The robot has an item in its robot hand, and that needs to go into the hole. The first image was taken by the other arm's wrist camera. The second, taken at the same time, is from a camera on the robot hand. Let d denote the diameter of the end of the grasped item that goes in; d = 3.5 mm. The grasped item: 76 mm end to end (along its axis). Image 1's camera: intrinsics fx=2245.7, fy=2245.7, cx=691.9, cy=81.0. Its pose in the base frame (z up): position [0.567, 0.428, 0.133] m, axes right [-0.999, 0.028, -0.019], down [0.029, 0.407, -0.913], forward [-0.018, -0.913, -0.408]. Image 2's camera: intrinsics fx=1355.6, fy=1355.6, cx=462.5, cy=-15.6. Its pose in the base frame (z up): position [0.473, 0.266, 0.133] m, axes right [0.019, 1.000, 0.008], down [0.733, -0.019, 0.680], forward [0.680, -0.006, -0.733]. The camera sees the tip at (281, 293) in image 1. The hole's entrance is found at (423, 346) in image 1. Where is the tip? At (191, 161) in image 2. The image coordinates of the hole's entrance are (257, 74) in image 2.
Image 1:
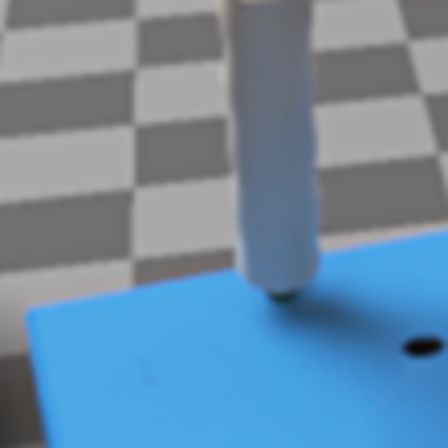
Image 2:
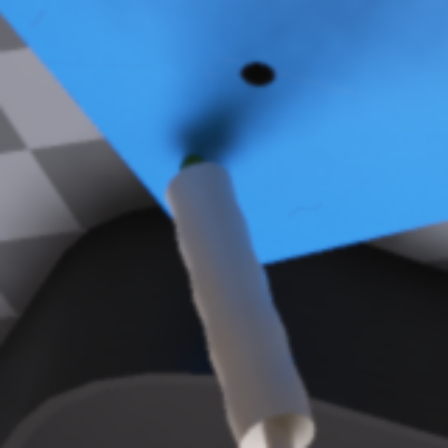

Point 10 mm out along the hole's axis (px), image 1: (416, 255)
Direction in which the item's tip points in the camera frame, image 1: [-0.09, 0.71, 0.70]
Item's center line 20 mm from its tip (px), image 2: (226, 275)
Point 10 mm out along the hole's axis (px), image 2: (248, 139)
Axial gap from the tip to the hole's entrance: 0.6 mm
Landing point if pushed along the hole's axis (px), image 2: (191, 157)
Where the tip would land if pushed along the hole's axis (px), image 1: (281, 299)
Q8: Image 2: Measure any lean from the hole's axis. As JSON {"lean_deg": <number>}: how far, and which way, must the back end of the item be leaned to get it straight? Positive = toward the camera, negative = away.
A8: {"lean_deg": -11}
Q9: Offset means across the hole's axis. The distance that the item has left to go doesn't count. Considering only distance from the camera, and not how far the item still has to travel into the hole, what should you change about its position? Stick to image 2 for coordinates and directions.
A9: Move it closer to the camera
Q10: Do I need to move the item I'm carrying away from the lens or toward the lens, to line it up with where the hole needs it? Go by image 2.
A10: I need to move it toward the lens.
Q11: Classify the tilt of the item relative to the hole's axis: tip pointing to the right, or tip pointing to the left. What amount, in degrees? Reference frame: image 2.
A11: Left, 18°
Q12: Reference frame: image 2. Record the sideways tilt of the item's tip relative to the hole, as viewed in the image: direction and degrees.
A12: Left, 18°
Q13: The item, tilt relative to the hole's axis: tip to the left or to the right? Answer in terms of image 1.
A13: Left
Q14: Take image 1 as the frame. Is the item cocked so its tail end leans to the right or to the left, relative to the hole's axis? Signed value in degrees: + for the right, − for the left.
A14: +3
